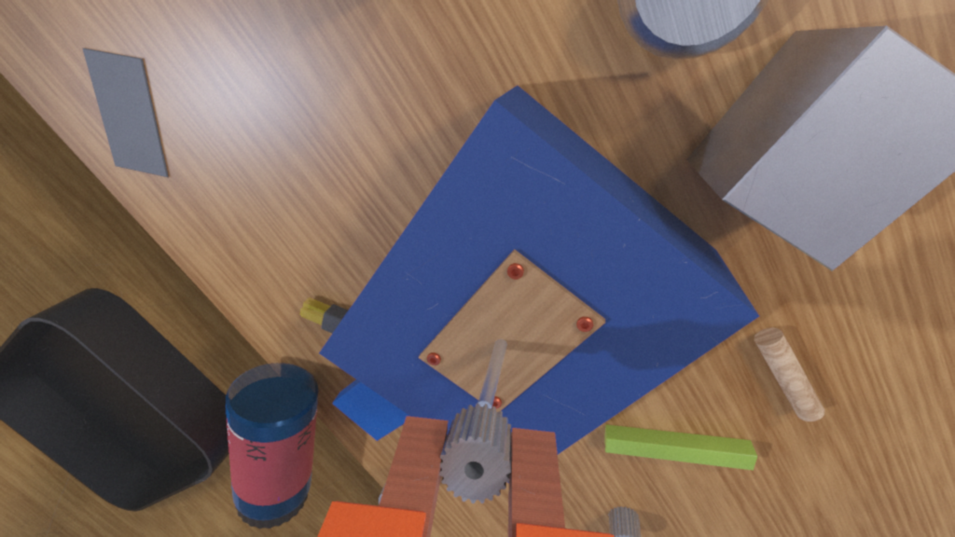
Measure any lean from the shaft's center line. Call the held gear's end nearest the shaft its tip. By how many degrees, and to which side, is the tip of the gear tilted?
2° to the left

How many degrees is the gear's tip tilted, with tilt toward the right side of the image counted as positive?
-2°

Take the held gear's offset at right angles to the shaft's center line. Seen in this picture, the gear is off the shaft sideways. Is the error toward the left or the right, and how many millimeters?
Toward the right, 1 mm

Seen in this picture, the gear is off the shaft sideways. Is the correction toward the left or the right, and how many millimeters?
Toward the left, 1 mm

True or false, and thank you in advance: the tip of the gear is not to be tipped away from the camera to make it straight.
True

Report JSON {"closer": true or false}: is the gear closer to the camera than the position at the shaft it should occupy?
{"closer": true}

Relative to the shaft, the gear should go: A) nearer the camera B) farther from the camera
B

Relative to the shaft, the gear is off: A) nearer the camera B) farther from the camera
A
